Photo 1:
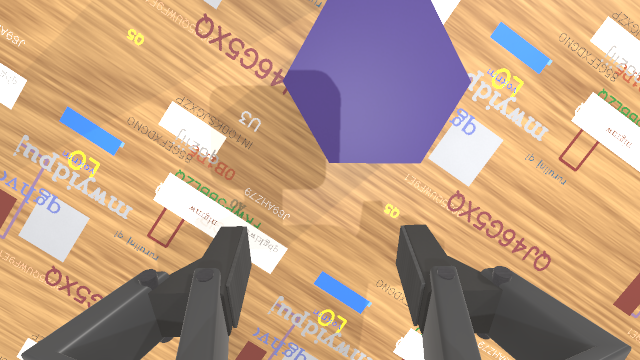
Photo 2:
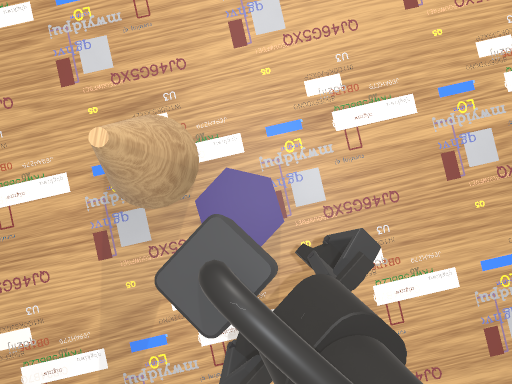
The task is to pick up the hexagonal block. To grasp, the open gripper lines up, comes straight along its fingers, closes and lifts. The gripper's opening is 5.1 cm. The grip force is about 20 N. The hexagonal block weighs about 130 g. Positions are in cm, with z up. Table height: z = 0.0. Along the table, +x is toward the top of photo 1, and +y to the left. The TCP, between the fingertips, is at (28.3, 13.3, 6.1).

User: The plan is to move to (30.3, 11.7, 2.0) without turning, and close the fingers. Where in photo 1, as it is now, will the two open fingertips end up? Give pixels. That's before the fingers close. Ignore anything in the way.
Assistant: (301, 172) and (415, 171)

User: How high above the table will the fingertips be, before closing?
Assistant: 2.0 cm

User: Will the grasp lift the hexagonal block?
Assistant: No.
